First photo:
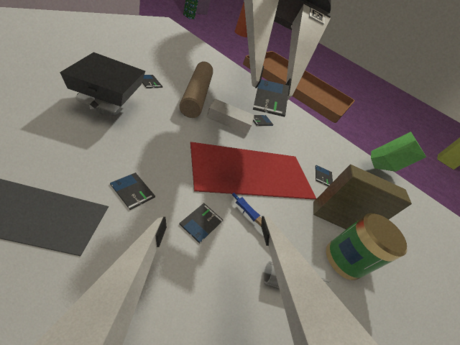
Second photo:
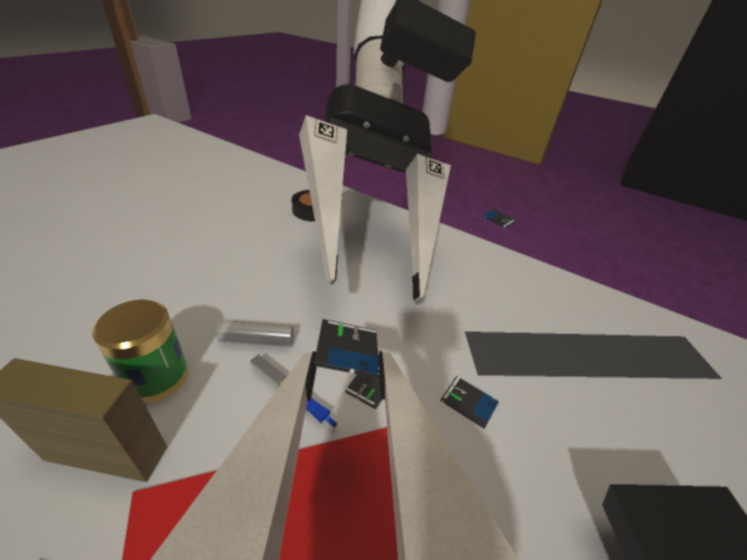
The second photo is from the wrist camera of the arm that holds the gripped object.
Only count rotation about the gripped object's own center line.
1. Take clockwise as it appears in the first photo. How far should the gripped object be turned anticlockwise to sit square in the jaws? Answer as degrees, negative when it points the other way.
-14
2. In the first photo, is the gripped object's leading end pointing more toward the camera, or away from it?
toward
